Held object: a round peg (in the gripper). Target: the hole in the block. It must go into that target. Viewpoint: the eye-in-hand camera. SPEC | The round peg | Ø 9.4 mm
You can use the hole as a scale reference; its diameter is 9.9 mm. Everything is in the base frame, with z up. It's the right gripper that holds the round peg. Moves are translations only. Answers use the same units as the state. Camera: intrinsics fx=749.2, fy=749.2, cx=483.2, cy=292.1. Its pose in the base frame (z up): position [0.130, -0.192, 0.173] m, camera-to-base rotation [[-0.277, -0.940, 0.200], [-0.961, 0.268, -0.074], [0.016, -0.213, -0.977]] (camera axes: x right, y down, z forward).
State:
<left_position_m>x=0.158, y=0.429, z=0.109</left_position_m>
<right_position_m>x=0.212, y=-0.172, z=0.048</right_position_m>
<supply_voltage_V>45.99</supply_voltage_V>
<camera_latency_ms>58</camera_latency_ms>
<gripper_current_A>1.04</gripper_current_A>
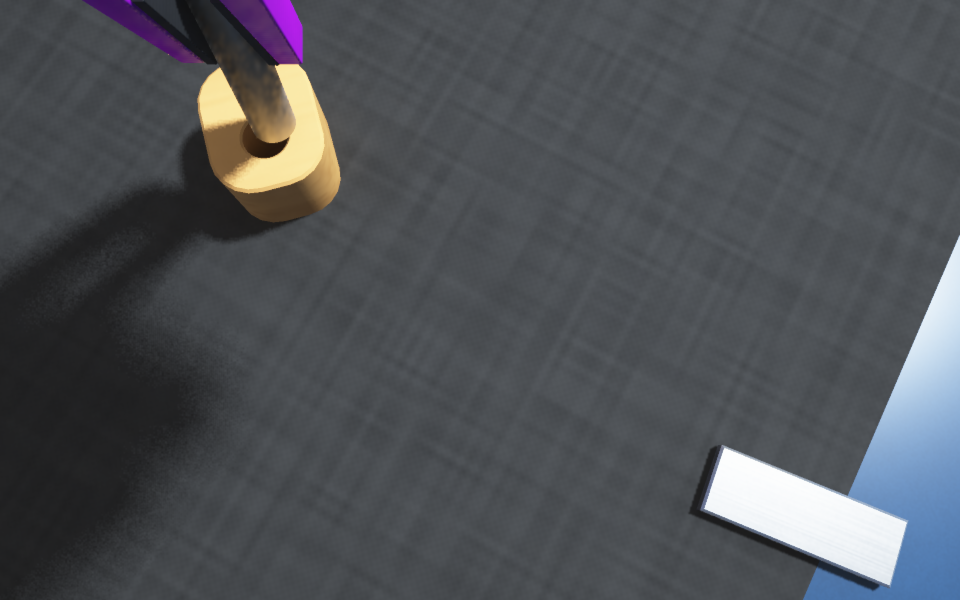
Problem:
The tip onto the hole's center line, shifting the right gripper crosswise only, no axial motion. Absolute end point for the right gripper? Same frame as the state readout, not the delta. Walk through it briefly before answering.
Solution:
Now at x=0.212, y=-0.172, z=0.048
Move by x=0.000, y=0.003, z=0.000
x: 0.212 + 0.000 = 0.212
y: -0.172 + 0.003 = -0.169
z: 0.048 + 0.000 = 0.048
Answer: x=0.212, y=-0.169, z=0.048
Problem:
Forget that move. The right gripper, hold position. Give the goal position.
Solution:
x=0.212, y=-0.172, z=0.048
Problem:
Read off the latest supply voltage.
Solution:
45.99 V
